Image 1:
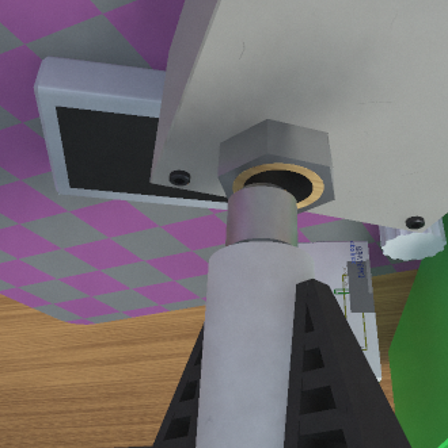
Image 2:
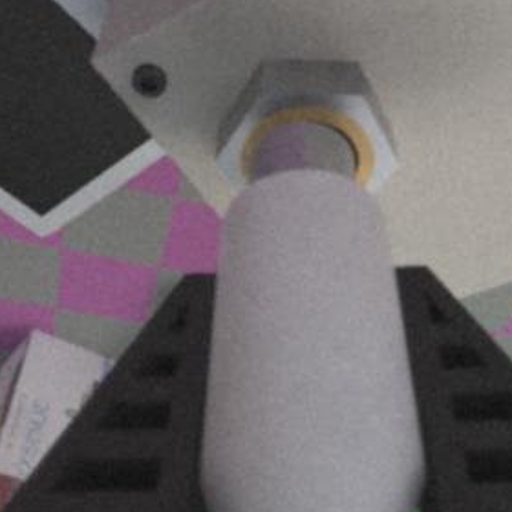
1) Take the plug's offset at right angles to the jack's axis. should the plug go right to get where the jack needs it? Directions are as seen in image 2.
yes
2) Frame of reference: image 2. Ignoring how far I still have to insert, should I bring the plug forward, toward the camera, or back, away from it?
I should bring it back.
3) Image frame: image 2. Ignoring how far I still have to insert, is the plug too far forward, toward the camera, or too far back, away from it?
It's too far forward.
